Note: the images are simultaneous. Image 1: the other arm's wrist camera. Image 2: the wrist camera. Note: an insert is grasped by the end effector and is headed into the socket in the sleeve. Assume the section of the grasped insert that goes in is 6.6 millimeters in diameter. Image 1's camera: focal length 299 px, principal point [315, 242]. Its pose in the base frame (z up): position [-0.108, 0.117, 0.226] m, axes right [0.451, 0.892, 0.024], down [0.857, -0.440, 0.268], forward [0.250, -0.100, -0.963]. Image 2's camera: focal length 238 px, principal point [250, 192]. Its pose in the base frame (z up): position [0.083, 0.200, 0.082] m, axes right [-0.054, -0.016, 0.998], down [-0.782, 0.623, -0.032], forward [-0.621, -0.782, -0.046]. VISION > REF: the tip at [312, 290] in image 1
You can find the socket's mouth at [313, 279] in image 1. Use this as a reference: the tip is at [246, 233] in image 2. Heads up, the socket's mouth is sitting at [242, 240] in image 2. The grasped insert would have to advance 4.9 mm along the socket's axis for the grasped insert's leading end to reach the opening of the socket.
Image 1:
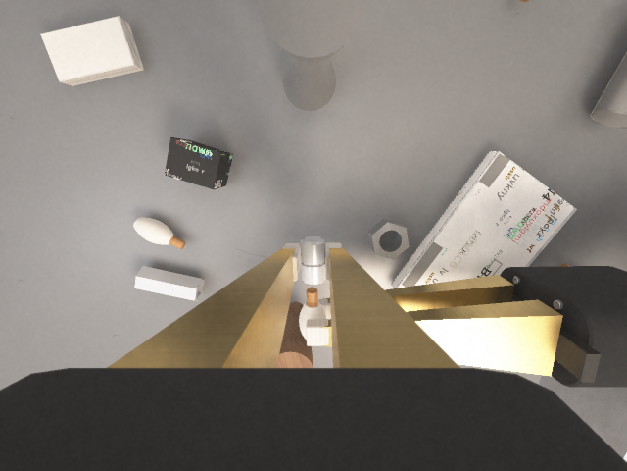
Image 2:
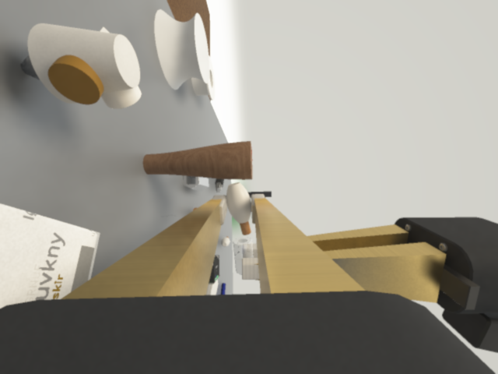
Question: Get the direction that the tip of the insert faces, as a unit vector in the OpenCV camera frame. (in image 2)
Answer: [0.23, 0.95, 0.21]

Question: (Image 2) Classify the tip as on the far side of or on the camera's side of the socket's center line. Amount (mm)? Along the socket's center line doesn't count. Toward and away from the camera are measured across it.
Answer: Far side, 1 mm

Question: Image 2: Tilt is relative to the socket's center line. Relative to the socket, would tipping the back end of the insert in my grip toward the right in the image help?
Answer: Yes

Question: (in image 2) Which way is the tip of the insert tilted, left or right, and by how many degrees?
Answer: Right, 9 degrees

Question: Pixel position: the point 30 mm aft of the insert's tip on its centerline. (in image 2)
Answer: [236, 192]

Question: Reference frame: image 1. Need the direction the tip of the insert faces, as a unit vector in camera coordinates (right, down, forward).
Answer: [-0.02, -0.89, -0.45]

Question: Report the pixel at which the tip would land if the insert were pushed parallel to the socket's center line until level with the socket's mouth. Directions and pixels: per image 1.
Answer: [311, 282]

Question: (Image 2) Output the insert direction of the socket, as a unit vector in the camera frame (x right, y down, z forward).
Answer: [0.07, 0.97, 0.22]

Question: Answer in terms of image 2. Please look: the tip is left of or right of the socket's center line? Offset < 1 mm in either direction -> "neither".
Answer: Right

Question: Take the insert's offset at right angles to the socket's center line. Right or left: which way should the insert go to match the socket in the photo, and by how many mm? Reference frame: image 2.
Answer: Left, 3 mm

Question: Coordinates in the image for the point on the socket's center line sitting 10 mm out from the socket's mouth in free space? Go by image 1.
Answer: [314, 295]

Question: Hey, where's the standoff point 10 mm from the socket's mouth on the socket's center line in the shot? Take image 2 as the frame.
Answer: [241, 227]

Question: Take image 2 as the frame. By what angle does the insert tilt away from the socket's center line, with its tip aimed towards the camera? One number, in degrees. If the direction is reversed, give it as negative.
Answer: 1

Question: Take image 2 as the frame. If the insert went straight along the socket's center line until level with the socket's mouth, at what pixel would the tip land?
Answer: [247, 239]
